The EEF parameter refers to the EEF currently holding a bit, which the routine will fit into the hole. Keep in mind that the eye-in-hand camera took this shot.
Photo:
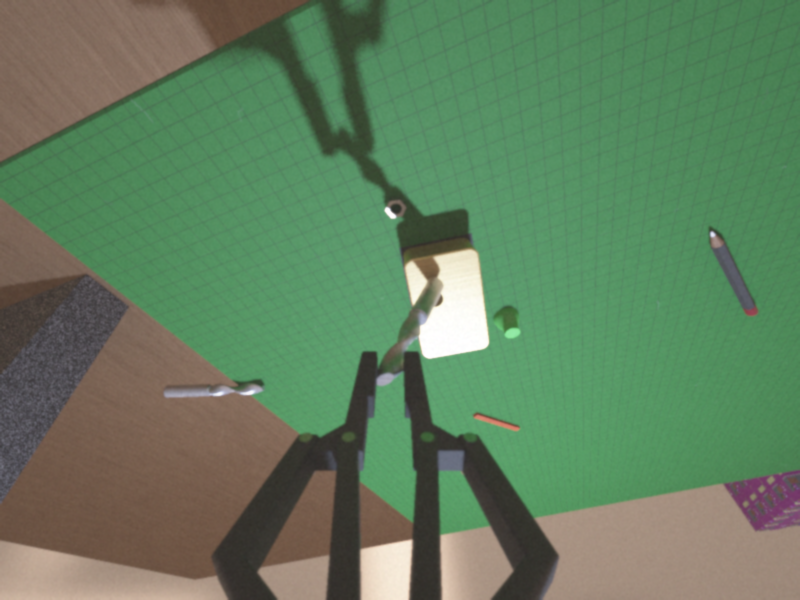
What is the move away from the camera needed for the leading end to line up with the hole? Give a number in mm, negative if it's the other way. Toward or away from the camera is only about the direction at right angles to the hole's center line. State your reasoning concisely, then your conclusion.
Leading end at (435, 284), hole at (434, 299)
Gap along the axis ≈ 5.8 mm
Pushed straight in, it lands at (434, 281)
Its miss has a component of 17.3 px toward the camera
Scale that way ≈ 1.26 px/mm
Offset = 17.3 / 1.26 = 13.7 mm
So: 13.7
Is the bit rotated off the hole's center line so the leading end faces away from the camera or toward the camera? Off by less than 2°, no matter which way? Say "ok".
toward
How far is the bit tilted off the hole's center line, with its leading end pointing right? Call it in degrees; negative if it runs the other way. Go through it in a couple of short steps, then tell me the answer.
Leading end at (435, 284)
50 mm back along its center line: (414, 323)
If it were straight, that would be at (444, 314)
The difference has a component of 30.9 px left
At about 1.7 px/mm, that's 30.9 / 1.7 = 18.2 mm
Its rear end leans asin(18.2 / 50) = 21° that way, so its leading end points right
So: 21
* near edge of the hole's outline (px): (432, 291)
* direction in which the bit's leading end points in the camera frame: [0.34, -0.51, 0.79]
